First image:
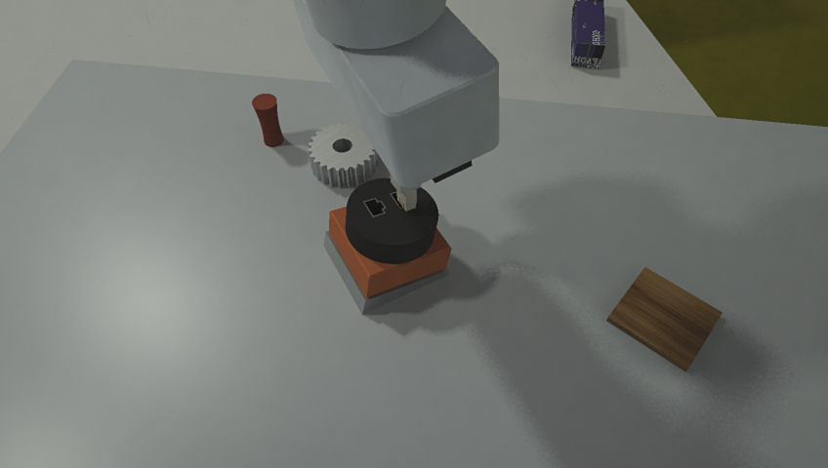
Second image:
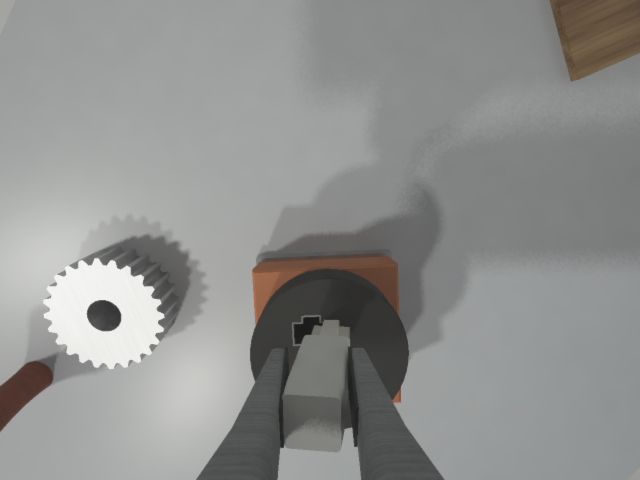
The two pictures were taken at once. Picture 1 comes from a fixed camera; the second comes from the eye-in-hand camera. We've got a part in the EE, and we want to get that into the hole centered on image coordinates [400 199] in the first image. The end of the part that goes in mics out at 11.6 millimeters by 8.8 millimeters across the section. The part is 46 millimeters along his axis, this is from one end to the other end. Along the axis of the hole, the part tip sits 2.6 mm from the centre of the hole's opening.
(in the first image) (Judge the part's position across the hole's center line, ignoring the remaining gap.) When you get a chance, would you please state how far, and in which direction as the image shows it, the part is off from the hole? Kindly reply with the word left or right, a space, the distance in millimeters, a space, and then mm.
right 4 mm
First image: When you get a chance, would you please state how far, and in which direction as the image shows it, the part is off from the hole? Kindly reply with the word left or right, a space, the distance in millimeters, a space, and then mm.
right 4 mm
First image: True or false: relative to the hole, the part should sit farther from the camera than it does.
True
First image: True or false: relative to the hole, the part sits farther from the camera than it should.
False
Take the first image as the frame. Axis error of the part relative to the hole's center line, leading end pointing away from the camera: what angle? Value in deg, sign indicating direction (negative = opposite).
-4
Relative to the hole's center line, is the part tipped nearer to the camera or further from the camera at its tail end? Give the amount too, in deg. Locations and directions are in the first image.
Further, 4 degrees
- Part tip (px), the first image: [406, 203]
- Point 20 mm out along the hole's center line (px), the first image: [404, 175]
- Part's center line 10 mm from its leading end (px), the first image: [406, 191]
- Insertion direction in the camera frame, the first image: [-0.13, 0.65, 0.75]
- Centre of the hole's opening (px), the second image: [311, 333]
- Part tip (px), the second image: [331, 335]
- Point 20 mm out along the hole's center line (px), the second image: [311, 356]
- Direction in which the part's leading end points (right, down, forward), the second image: [0.13, -0.19, 0.97]
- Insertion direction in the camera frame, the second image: [-0.01, -0.10, 0.99]
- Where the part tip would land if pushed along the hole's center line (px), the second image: [331, 332]
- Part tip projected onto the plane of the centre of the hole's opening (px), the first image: [406, 206]
